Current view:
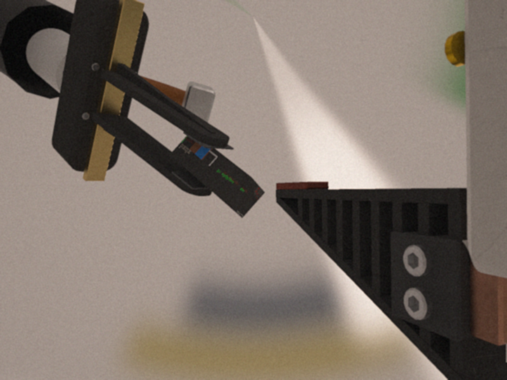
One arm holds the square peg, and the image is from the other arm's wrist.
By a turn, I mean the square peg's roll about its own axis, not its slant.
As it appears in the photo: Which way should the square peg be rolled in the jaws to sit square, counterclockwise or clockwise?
counterclockwise
